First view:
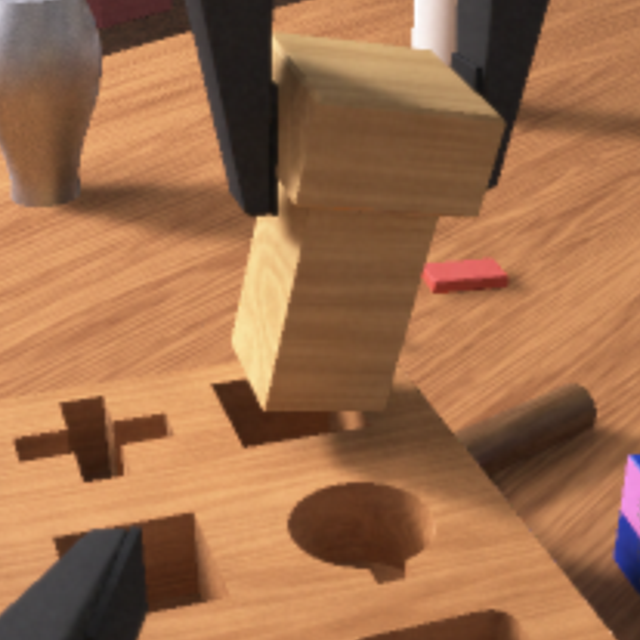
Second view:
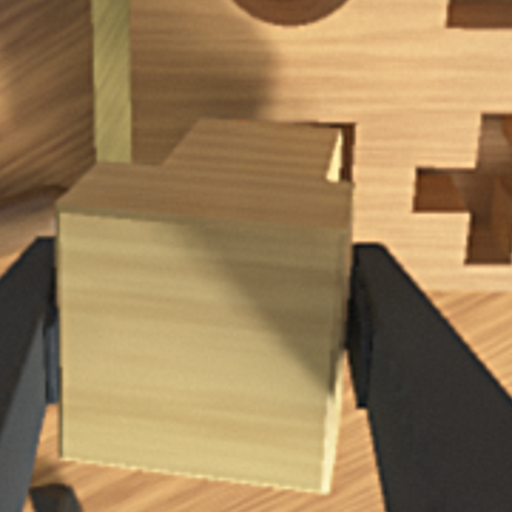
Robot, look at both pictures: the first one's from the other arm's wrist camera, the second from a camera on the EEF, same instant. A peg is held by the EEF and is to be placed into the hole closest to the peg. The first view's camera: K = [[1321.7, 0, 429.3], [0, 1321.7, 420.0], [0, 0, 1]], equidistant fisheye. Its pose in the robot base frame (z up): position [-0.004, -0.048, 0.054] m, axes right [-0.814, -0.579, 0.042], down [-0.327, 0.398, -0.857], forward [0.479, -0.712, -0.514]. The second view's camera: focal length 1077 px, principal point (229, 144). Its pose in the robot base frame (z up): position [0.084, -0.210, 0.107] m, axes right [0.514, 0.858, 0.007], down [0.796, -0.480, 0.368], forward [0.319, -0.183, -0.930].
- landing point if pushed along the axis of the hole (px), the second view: (265, 173)
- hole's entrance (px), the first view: (288, 404)
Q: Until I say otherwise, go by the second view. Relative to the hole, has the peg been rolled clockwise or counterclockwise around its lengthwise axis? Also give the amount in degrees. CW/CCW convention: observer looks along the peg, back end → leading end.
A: 0°
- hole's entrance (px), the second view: (280, 187)
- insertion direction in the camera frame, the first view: [-0.04, 0.86, 0.51]
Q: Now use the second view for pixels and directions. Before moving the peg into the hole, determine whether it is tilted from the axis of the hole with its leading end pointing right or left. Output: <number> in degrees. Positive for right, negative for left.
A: +10
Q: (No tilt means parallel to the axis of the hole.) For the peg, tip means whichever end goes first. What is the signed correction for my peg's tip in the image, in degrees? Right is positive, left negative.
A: -10°
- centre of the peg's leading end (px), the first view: (306, 376)
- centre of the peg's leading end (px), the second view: (267, 190)
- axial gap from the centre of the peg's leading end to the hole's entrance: 9 mm
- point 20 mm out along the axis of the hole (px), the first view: (288, 327)
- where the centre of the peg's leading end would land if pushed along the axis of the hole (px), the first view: (306, 408)
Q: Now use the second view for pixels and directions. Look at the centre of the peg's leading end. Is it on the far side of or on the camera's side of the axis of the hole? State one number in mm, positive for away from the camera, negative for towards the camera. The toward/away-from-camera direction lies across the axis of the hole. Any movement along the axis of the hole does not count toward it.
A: -4
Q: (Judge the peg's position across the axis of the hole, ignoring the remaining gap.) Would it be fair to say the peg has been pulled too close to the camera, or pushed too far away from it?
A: pulled
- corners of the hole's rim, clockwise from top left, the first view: (210, 384), (329, 365), (371, 425), (243, 448)
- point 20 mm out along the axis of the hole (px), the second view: (286, 229)
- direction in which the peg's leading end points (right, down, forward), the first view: [-0.25, 0.82, 0.52]
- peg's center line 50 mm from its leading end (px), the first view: (354, 176)
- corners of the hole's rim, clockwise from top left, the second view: (211, 119), (356, 122), (347, 252), (208, 249)
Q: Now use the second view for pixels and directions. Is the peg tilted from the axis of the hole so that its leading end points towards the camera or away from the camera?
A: away
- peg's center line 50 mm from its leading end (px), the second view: (223, 286)
